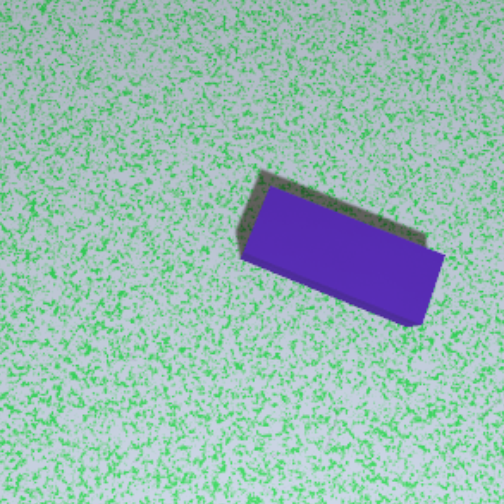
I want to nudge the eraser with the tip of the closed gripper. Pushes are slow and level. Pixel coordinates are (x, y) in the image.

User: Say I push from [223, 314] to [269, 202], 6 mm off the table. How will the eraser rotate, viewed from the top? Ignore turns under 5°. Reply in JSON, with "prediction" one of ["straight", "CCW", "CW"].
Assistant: {"prediction": "CW"}
